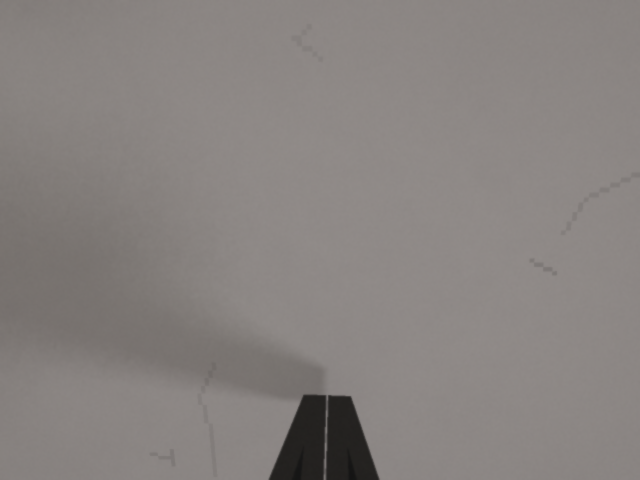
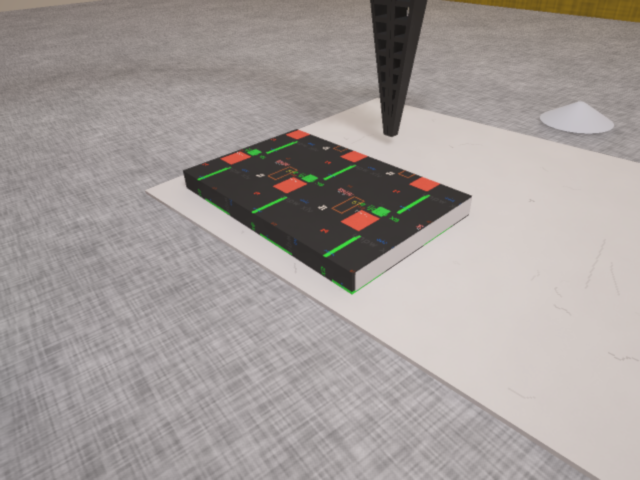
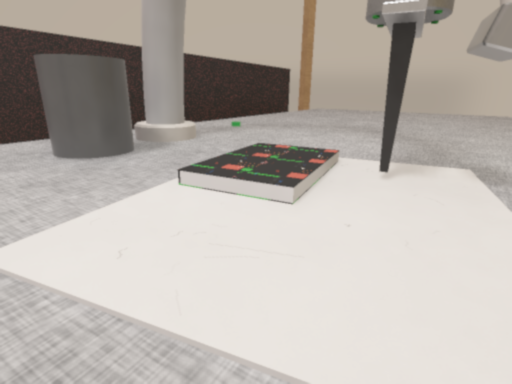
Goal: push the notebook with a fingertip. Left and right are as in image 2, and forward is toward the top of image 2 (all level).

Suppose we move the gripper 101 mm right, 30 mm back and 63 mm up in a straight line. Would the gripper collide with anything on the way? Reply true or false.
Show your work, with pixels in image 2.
Path of the gripper's tip: (390, 134) to (578, 45)
Height above the table: 7 mm to 70 mm
Nothing is in the way.
Answer: false
